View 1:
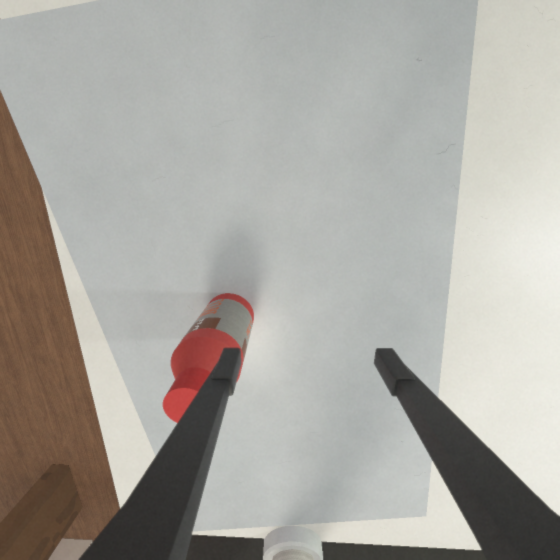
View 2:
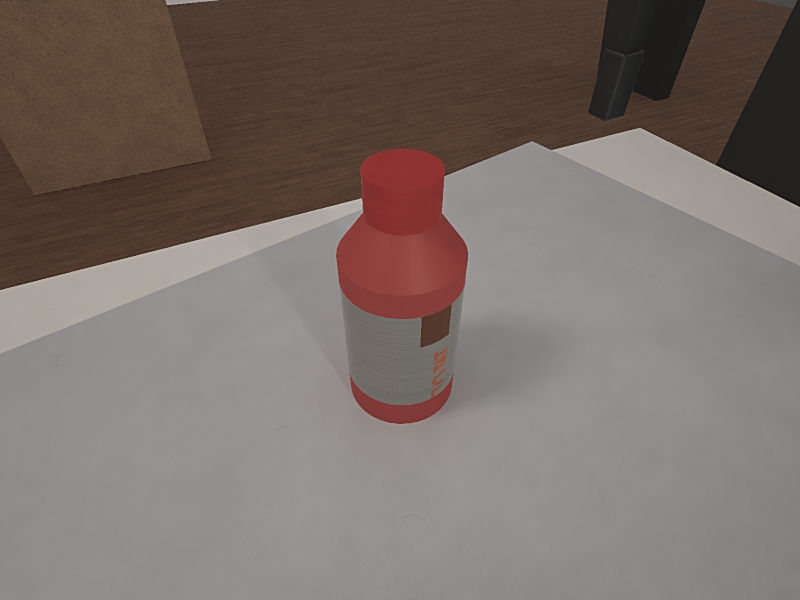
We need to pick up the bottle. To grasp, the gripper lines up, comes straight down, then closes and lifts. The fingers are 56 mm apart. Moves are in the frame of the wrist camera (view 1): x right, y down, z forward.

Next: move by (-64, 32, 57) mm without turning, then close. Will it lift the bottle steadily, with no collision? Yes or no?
Yes

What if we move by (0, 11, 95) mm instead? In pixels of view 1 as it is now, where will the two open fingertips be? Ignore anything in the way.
(260, 332) and (328, 332)

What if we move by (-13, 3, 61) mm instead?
(237, 331) and (319, 331)

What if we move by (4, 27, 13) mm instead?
(253, 403) and (370, 403)

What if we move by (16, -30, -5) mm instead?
(279, 286) and (419, 285)

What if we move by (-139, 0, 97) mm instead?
(94, 318) and (160, 318)

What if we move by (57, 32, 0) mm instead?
(376, 431) and (510, 432)

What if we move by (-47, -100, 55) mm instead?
(183, 177) and (268, 176)

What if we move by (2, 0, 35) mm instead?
(255, 335) and (353, 335)
